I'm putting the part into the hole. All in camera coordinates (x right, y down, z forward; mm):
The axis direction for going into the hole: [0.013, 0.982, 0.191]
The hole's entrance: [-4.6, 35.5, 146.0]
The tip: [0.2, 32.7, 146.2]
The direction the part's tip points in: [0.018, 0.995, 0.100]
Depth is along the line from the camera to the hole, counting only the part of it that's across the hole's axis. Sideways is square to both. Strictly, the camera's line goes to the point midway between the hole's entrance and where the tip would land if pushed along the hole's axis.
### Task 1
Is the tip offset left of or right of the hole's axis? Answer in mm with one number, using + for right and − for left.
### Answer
4.9
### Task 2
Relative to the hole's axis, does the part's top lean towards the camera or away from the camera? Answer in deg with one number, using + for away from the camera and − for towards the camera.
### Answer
5
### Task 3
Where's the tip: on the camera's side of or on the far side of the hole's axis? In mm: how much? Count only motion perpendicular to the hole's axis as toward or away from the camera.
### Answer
Far side, 0.6 mm
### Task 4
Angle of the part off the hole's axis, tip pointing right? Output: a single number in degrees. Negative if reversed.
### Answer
0
